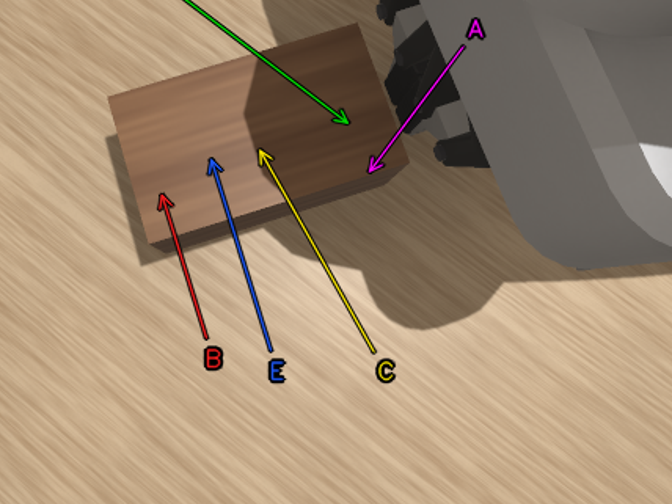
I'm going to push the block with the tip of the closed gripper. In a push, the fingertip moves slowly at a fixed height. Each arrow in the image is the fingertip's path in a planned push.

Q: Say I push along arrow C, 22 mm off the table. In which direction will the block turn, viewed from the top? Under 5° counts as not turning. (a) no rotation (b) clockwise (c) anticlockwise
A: a
